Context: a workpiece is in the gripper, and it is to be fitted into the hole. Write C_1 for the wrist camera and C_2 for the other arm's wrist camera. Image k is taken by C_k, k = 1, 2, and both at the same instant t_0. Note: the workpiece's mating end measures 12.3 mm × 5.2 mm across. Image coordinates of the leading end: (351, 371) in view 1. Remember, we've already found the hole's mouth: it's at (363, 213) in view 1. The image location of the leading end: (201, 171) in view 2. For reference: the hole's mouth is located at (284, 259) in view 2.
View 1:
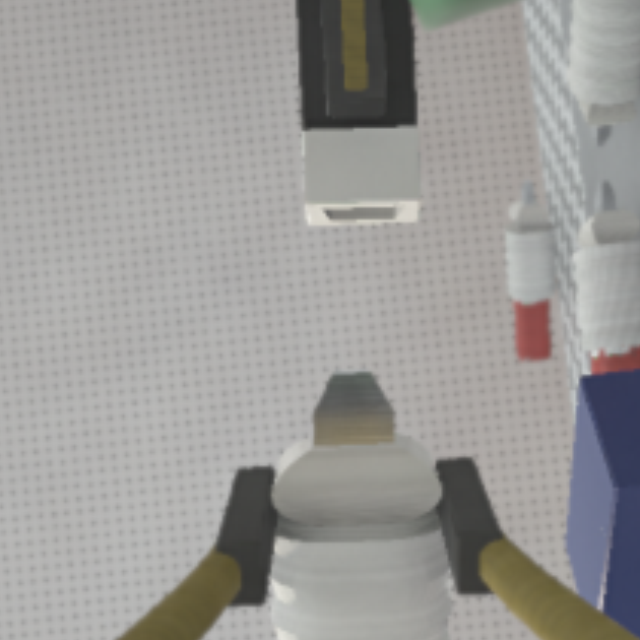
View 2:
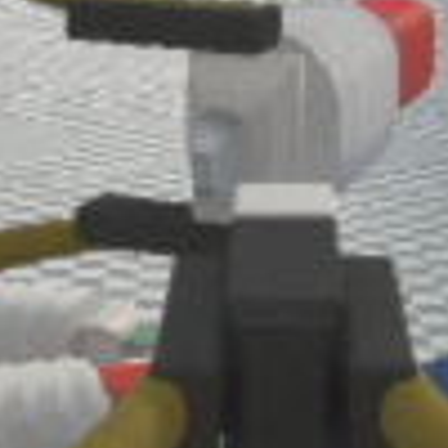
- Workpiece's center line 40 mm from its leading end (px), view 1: (361, 614)
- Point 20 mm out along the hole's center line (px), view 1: (369, 335)
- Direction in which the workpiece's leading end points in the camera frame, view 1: [-0.03, -0.96, -0.29]
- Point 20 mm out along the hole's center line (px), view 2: (284, 209)
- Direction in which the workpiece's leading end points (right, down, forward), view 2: [-0.32, 0.32, -0.89]
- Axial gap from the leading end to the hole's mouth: 27.6 mm
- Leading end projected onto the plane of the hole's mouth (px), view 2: (189, 234)
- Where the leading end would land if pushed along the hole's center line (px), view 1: (343, 191)
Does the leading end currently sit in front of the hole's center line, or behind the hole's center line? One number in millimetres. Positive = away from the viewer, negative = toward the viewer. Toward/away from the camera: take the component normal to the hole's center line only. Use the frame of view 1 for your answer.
-11.1
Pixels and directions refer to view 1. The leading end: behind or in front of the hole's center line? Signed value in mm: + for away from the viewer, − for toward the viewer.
-11.1
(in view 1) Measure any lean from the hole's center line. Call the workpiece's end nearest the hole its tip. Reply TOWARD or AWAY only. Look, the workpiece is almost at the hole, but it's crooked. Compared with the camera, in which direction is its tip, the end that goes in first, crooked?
TOWARD
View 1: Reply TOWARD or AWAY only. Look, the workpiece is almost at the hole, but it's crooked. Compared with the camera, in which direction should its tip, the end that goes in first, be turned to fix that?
AWAY
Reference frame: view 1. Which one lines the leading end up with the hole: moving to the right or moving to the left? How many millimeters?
Right, 3.0 mm
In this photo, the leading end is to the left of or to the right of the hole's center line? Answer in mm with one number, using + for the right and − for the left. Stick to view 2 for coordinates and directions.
-11.3
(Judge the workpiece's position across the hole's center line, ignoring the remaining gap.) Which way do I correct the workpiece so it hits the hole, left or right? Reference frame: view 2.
right
